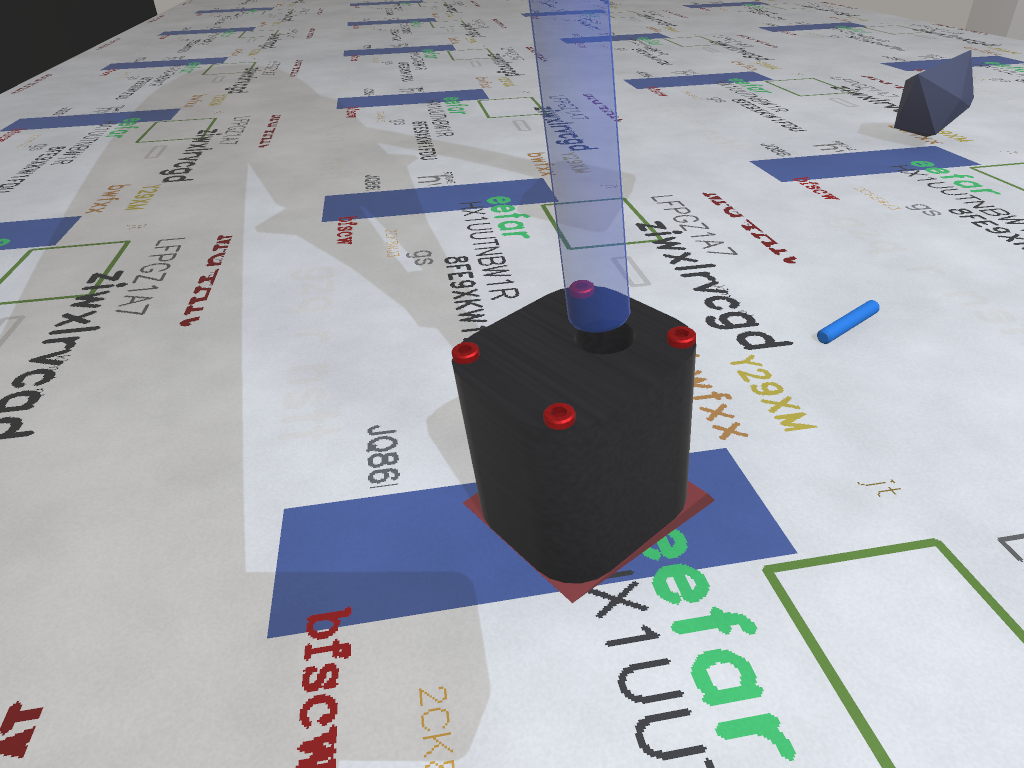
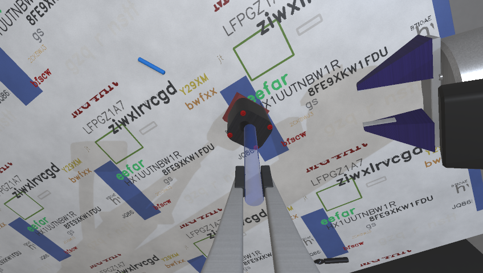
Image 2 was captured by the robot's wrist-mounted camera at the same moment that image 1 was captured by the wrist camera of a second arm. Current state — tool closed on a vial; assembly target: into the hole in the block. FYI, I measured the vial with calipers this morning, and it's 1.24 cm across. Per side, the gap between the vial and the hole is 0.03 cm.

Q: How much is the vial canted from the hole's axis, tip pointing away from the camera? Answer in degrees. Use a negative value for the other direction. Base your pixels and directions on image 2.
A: -3
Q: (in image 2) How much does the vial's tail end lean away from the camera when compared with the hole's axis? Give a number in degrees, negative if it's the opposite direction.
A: 3
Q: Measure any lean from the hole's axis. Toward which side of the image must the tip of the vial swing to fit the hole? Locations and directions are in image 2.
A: Left
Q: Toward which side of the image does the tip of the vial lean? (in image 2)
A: Right
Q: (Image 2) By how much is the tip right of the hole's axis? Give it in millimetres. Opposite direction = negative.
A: 5
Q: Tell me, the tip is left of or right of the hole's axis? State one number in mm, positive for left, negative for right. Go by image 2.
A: -5
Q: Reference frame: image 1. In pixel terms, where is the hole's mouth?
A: (604, 336)
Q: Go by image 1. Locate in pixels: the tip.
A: (599, 318)
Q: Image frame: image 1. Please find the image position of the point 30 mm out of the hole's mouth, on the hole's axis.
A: (600, 203)
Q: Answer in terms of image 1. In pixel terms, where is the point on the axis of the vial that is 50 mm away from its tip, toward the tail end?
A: (573, 47)
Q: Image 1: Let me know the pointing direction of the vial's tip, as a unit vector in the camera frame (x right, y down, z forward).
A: [0.15, 0.82, 0.55]
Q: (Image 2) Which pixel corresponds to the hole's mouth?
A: (244, 126)
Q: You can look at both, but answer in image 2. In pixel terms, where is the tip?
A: (249, 128)
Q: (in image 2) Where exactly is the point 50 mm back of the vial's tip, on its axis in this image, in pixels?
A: (251, 157)
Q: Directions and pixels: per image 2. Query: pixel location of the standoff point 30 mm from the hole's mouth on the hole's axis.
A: (246, 139)
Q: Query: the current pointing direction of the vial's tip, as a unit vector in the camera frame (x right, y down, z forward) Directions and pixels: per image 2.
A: [0.00, -0.51, 0.86]
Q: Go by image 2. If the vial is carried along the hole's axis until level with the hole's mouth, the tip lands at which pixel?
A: (249, 125)
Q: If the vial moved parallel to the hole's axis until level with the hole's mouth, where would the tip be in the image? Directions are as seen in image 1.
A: (600, 349)
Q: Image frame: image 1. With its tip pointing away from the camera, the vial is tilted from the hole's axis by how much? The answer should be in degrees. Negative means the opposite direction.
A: -4
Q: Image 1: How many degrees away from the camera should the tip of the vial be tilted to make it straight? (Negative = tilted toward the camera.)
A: 4°
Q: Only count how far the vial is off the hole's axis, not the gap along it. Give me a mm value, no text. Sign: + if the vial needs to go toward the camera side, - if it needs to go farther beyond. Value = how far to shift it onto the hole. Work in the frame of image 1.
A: -5
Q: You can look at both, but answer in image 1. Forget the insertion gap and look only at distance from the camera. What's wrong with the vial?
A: Too close to the camera.
